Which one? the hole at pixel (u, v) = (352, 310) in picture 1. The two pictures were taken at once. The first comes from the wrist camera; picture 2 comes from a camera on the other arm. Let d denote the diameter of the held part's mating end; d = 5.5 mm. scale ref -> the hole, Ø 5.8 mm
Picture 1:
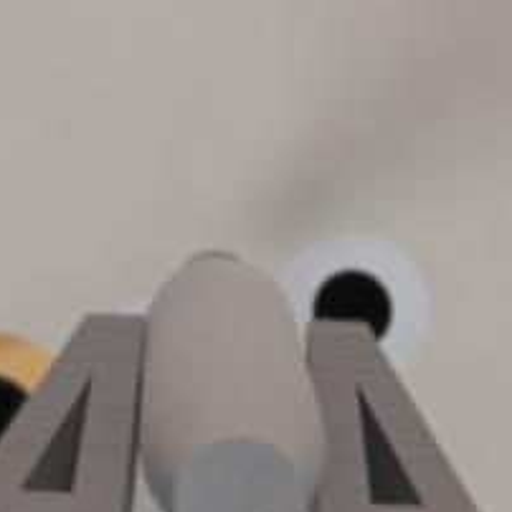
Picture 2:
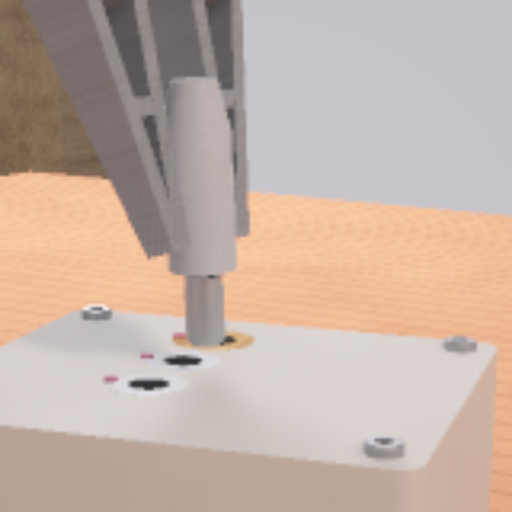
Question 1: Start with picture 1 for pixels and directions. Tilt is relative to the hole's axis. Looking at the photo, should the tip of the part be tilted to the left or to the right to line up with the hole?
To the right.

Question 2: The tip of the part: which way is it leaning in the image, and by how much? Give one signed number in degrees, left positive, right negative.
3.1°

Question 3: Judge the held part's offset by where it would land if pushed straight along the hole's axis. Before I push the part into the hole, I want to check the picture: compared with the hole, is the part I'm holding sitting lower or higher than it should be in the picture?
higher

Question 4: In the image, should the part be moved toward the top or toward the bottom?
Bottom

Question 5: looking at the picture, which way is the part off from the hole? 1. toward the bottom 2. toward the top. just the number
2

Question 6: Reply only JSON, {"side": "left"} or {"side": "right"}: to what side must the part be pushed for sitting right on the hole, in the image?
{"side": "right"}
